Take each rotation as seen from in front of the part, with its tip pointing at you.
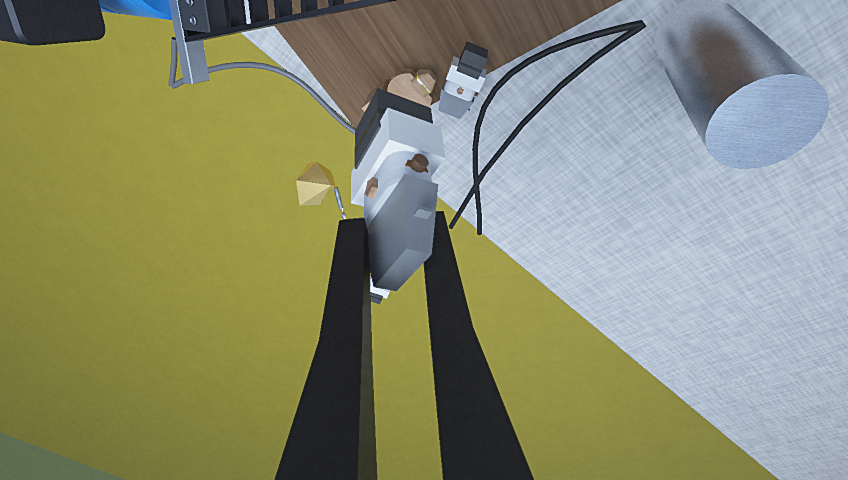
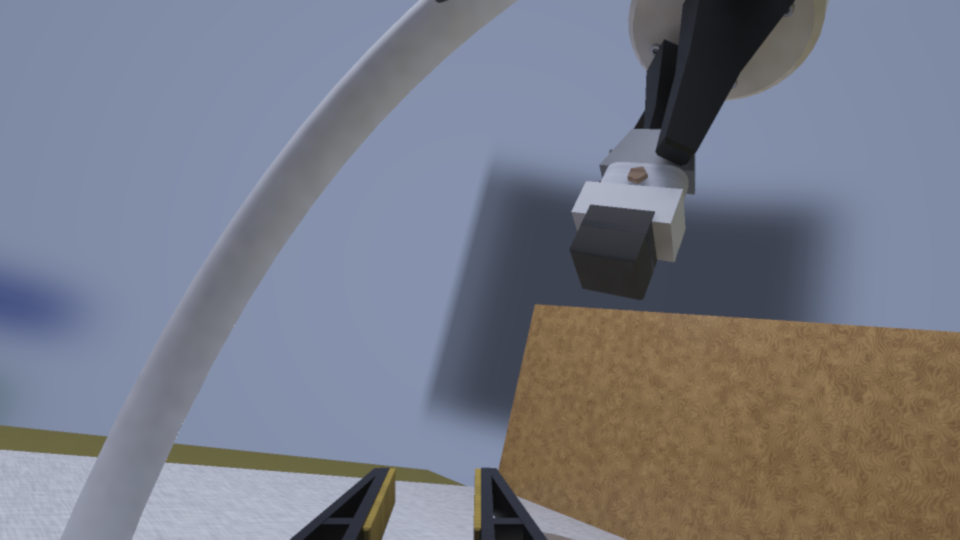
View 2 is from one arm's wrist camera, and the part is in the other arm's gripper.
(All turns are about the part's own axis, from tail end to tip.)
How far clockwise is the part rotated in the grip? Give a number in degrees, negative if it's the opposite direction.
-30
